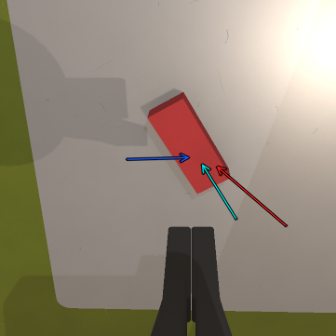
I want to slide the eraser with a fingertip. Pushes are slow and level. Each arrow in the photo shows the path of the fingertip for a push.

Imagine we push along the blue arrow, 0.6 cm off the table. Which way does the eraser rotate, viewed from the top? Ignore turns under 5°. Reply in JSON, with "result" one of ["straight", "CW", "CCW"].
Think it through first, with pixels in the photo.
The push goes from [127, 159] to [188, 157].
In the photo, it goes mostly right.
The center of mass is at [190, 144].
The push's line passes below the center of mass.
Pushing right, below the center of mass, turns it counterclockwise.
Answer: {"result": "CCW"}
